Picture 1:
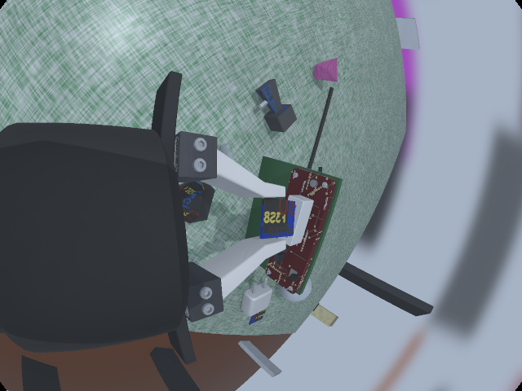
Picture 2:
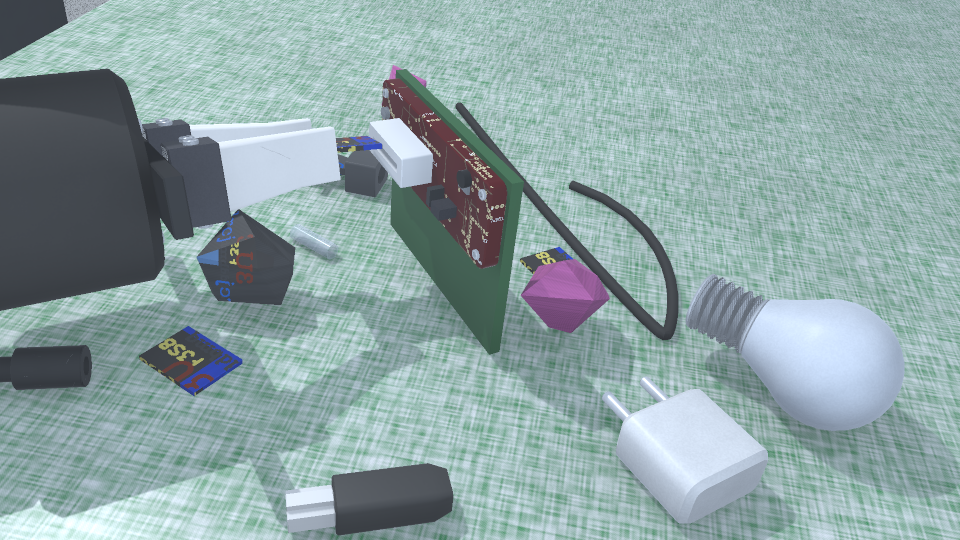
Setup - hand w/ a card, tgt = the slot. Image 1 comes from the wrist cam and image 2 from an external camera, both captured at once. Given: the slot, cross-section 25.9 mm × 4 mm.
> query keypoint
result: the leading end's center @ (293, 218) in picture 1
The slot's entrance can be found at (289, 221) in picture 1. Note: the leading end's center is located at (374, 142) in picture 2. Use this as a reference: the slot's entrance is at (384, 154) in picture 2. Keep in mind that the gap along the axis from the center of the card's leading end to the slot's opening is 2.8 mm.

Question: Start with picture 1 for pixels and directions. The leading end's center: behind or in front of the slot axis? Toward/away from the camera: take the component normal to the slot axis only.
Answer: In front
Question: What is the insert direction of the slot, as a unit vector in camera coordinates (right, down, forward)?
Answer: [0.71, -0.01, 0.70]
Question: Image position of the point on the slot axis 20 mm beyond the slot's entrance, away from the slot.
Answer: (270, 224)
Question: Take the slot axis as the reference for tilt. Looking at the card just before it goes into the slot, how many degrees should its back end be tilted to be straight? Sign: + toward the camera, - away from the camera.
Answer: -4°
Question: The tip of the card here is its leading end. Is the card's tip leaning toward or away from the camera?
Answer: It's leaning away from the camera.
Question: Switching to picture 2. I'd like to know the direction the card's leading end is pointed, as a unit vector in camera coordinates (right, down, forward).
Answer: [0.93, -0.14, 0.35]
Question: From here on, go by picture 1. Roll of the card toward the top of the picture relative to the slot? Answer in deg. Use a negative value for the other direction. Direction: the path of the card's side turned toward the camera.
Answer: +19
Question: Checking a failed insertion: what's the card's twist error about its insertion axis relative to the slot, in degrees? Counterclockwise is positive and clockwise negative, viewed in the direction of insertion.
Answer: 19°
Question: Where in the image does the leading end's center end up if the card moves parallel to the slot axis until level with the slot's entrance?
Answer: (295, 218)
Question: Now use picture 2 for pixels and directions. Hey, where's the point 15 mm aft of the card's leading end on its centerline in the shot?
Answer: (339, 145)
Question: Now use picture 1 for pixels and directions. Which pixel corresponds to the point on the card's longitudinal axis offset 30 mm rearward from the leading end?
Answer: (264, 218)
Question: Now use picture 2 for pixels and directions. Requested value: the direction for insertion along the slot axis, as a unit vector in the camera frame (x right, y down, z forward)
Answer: [0.88, -0.21, 0.43]
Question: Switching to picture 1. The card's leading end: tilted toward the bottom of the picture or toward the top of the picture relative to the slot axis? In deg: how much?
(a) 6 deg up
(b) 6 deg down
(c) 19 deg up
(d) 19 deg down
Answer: b
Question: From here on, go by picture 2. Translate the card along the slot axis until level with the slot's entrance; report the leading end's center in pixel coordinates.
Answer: (380, 141)
